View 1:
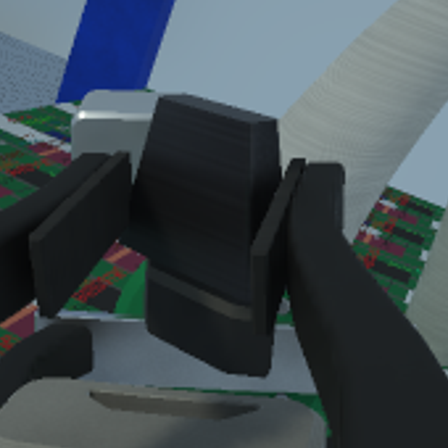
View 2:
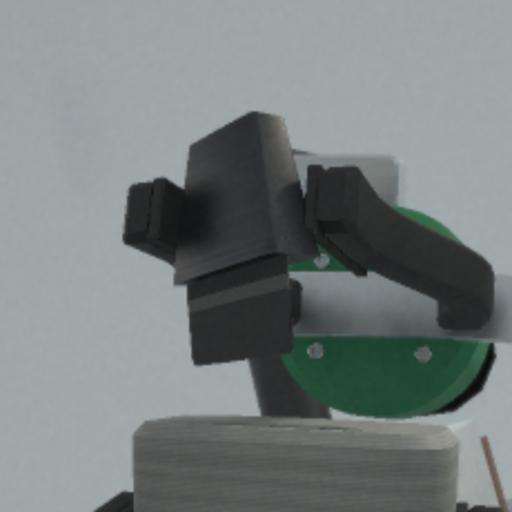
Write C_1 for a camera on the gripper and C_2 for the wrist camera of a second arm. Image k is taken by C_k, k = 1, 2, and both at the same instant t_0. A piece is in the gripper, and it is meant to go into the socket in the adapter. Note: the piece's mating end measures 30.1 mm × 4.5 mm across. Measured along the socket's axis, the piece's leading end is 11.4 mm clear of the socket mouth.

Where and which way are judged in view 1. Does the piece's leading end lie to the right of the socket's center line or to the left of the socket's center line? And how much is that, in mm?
right, 5.0 mm
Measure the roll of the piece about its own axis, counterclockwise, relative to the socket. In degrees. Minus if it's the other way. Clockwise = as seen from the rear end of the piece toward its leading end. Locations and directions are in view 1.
-31
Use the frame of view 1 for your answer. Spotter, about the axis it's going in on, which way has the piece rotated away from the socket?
Clockwise
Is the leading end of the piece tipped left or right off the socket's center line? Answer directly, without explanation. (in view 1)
left
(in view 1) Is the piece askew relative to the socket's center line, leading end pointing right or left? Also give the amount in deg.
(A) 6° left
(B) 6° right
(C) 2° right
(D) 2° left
A
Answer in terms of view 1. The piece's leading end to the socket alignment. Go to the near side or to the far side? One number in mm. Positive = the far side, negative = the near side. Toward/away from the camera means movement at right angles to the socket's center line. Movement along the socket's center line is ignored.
1.3
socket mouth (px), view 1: [168, 405]
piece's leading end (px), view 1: [193, 349]
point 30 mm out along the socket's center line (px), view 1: [158, 244]
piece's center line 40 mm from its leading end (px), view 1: [215, 117]
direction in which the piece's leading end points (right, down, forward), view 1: [-0.14, 0.97, 0.21]
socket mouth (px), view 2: [274, 425]
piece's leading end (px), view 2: [248, 358]
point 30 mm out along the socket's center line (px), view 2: [280, 252]
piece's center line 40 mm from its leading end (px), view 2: [234, 140]
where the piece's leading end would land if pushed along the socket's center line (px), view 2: [247, 424]
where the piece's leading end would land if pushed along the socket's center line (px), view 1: [197, 407]
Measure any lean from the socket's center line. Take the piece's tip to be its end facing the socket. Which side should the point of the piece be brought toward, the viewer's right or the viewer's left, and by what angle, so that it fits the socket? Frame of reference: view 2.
The viewer's left, 6°
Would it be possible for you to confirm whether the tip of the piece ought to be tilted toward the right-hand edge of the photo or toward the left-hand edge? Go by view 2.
It ought to be tilted toward the left-hand edge.
